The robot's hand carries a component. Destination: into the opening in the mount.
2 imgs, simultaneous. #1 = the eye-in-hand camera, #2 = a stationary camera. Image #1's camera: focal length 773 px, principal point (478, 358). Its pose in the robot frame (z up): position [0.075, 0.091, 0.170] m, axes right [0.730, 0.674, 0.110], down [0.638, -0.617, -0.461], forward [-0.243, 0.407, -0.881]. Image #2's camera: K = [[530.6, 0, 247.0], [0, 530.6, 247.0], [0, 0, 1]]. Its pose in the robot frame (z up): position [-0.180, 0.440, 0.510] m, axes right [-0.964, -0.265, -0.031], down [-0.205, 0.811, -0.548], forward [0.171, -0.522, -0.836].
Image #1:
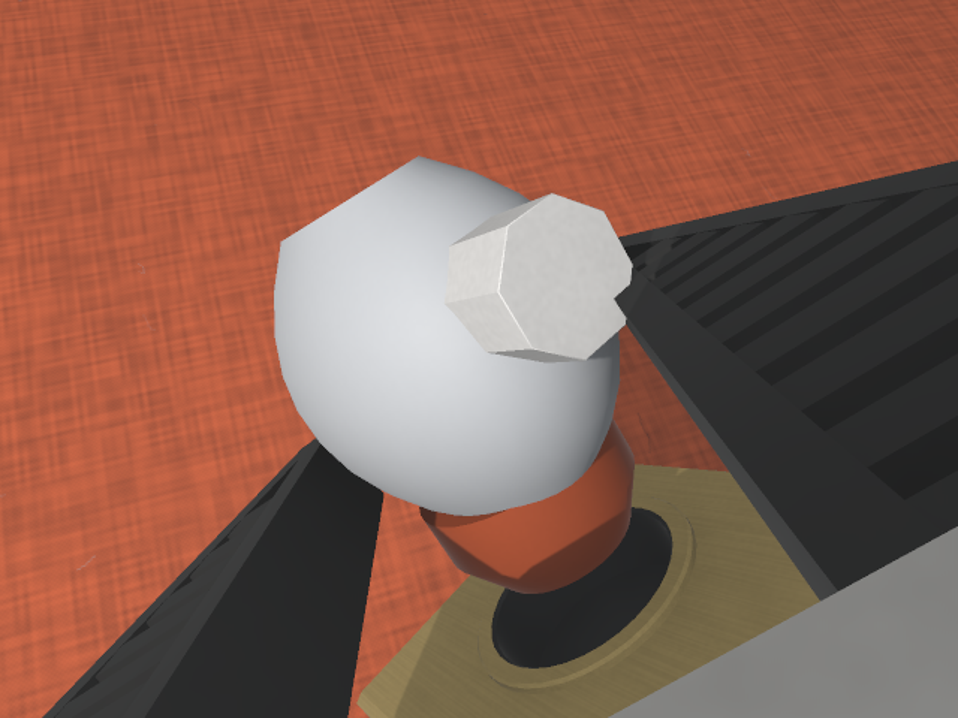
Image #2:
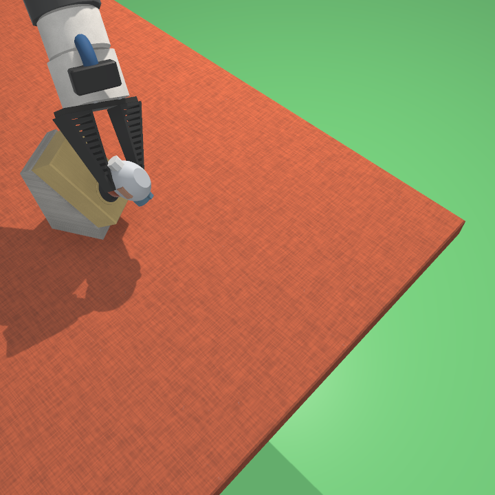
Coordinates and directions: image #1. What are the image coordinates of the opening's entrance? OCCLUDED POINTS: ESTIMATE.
(578, 581)
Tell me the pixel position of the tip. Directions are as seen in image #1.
(564, 540)
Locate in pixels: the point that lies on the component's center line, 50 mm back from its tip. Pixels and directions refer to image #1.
(353, 208)
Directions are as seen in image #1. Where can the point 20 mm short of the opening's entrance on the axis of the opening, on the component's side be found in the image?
(496, 472)
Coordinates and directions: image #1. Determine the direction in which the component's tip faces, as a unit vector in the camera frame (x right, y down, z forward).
[0.51, 0.82, 0.26]
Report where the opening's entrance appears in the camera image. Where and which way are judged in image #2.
(109, 189)
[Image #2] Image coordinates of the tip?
(111, 185)
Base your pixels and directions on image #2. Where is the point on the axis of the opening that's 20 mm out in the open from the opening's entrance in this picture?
(121, 185)
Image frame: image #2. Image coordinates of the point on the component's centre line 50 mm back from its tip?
(141, 178)
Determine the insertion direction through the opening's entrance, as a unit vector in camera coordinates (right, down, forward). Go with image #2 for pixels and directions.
[-0.81, 0.11, 0.58]
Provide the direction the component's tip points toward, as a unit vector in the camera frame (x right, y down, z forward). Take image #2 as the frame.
[-0.77, 0.08, 0.63]
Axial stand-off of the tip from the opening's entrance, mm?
8.0 mm
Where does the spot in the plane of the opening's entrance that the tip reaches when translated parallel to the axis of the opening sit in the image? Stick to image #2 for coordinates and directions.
(106, 186)
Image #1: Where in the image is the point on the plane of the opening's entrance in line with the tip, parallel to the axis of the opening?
(597, 584)
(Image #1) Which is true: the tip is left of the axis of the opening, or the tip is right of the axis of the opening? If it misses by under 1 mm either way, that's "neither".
Right
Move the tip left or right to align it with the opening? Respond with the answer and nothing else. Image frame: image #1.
Left
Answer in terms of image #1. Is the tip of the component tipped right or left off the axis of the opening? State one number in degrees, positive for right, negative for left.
-4
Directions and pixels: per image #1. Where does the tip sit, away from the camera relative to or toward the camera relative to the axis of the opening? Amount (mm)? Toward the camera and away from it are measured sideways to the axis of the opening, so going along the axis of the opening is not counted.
Toward, 3.6 mm
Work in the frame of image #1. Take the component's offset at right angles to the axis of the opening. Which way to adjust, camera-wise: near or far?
Far.
